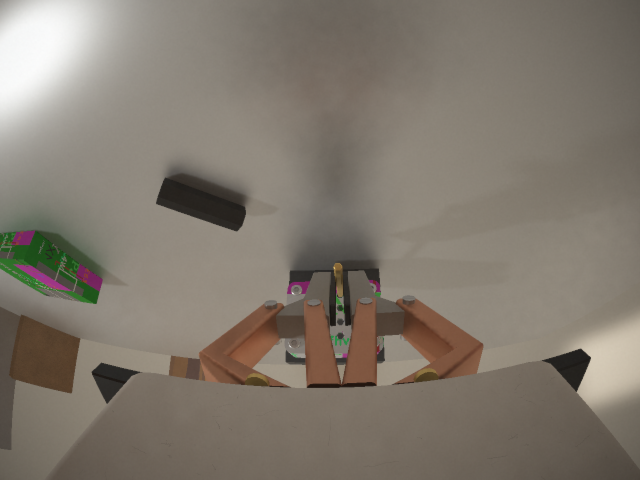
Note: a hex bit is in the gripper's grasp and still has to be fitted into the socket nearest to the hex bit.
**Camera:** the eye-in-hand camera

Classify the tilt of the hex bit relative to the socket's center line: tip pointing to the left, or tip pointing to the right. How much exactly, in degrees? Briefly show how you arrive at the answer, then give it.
Tip at (340, 294)
50 mm back along its center line: (338, 270)
If it were straight, that would be at (339, 253)
The difference has a component of 1.6 px to the left
At about 2.53 px/mm, that's 1.6 / 2.53 = 0.6 mm
Its rear end leans asin(0.6 / 50) = 1° that way, so its tip points to the right
So: 1° right
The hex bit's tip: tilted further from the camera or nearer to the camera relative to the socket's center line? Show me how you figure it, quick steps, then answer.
Tip at (340, 294)
50 mm back along its center line: (338, 270)
If it were straight, that would be at (339, 253)
The difference has a component of 16.3 px nearer to the camera
At about 2.29 px/mm, that's 16.3 / 2.29 = 7.1 mm
Its rear end leans asin(7.1 / 50) = 8° that way, so its tip points further from the camera
So: further
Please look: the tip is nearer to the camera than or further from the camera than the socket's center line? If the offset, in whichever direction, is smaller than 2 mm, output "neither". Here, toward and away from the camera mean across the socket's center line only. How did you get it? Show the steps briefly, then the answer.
Tip at (340, 294), socket at (340, 294)
Gap along the axis ≈ 2.0 mm
Pushed straight in, it lands at (340, 295)
Its miss has a component of 0.8 px nearer to the camera
Scale that way ≈ 1.69 px/mm
Offset = 0.8 / 1.69 = 0.5 mm
So: neither
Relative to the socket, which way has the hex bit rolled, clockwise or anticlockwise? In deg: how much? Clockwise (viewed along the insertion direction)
Can't tell exactly from this view: probably between 34° clockwise and 7° anticlockwise. I'd look again from closer, or from another side.
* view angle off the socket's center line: 19°
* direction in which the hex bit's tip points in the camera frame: [0.10, 0.39, 0.92]
